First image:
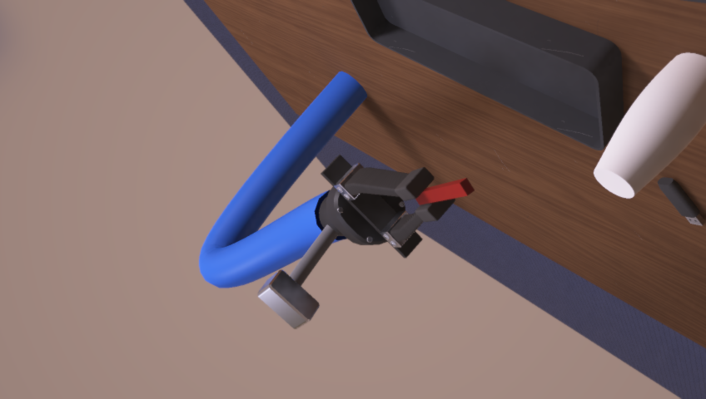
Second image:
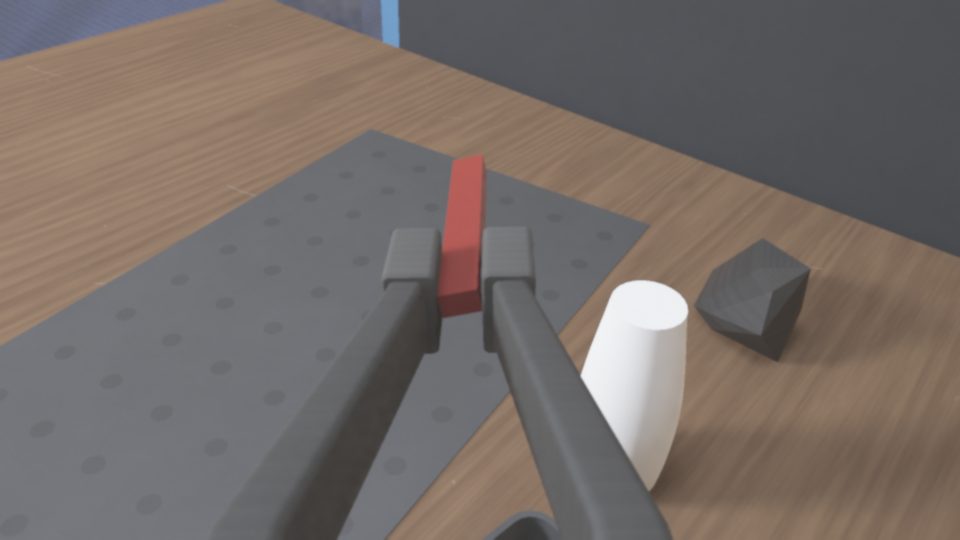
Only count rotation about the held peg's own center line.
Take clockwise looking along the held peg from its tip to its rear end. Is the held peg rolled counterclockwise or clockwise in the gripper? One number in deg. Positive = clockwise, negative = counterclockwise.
+11.7

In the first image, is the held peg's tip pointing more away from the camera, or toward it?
Toward

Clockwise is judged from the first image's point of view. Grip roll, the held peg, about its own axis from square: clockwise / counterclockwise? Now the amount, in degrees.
Clockwise, 11.7°

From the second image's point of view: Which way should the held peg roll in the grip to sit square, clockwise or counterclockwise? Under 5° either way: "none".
Clockwise

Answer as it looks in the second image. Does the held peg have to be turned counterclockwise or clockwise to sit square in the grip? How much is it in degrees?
Clockwise, 11.7°
